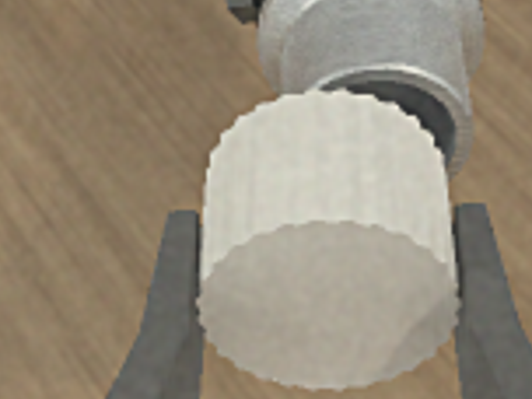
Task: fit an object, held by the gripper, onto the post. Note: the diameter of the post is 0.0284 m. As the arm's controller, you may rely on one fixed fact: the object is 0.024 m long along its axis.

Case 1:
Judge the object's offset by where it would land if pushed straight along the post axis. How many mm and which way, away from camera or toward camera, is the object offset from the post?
1.7 mm away from the camera.

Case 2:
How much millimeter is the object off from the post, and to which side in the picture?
7.8 mm to the left
